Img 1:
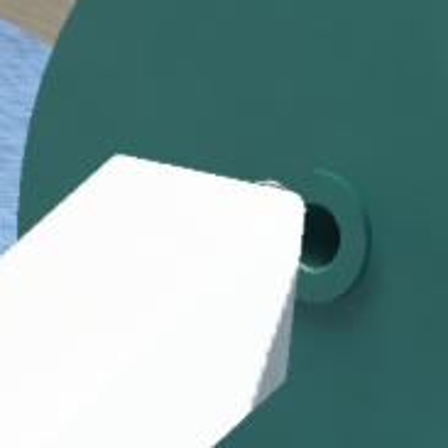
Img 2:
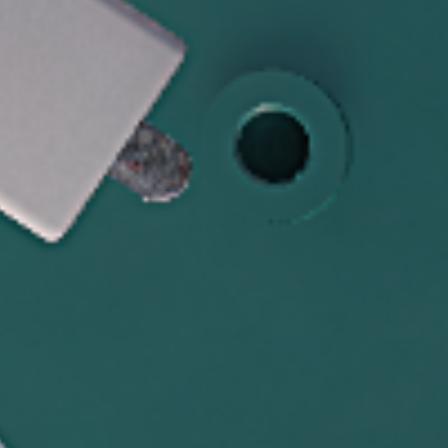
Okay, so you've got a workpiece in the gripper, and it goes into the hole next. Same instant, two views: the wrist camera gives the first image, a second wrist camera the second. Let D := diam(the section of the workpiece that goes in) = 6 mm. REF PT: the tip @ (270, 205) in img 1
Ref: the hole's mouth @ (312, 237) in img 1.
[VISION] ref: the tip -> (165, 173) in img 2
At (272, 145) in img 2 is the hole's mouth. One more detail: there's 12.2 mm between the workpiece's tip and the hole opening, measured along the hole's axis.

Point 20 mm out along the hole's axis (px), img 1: (189, 262)
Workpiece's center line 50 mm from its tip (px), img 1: (45, 408)
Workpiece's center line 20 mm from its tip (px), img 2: (35, 85)
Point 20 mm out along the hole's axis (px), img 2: (189, 125)
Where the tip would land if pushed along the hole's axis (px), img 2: (216, 183)
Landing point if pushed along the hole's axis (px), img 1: (343, 192)
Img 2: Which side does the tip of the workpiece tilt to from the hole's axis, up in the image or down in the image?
Down
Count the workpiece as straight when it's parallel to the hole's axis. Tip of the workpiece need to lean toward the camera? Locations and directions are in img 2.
No
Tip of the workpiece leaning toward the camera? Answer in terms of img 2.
Yes
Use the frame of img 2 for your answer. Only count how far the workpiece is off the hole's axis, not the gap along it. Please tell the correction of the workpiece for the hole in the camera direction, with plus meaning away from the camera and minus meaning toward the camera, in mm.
-4.7 mm
